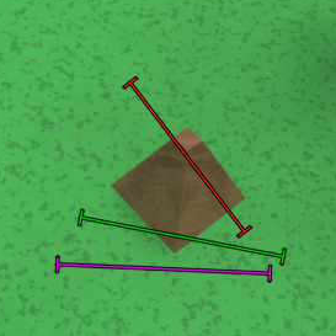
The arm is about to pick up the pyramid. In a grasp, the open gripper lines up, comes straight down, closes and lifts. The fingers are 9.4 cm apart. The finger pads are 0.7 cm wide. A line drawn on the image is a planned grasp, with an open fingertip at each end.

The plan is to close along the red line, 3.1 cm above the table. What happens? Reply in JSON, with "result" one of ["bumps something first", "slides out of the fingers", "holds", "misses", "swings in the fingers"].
{"result": "holds"}
